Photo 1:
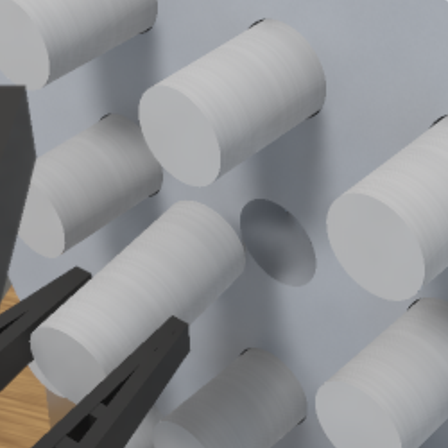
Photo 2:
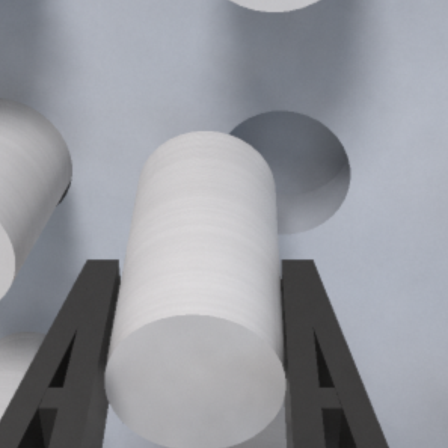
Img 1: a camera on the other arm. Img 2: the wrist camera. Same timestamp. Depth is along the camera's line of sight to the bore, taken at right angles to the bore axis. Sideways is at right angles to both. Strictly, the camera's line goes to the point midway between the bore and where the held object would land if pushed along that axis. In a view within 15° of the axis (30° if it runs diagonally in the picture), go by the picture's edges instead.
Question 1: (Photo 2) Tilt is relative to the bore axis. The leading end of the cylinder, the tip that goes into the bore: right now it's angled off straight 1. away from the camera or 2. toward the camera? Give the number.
2

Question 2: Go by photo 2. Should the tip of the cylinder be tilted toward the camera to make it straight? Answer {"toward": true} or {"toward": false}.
{"toward": false}

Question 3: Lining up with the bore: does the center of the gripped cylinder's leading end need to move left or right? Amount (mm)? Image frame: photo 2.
right, 11.4 mm

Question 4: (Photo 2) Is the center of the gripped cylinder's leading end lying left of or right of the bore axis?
left

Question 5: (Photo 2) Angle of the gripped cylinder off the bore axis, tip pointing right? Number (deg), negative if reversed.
-7

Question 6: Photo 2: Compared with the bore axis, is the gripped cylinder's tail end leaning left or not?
no
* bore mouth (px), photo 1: (277, 243)
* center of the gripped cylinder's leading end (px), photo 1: (205, 240)
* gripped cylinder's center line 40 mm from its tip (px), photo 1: (90, 350)
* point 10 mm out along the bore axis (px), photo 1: (248, 265)
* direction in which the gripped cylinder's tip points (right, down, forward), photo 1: [0.55, -0.54, 0.64]
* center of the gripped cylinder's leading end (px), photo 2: (206, 193)
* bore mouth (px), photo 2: (282, 175)
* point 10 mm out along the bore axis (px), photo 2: (277, 202)
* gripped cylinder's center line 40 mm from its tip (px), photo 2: (197, 353)
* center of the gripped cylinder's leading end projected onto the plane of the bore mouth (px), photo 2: (216, 161)
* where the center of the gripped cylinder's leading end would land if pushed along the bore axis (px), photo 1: (240, 215)

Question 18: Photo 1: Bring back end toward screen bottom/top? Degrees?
Toward screen top, 7°

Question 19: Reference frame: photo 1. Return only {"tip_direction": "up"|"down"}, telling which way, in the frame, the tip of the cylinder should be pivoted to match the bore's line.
{"tip_direction": "down"}

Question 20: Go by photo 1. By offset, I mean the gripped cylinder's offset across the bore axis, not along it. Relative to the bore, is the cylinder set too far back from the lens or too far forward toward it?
Too far back from the lens, 5.3 mm.

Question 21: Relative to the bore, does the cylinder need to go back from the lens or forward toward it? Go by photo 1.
Forward toward the lens, 5.3 mm.
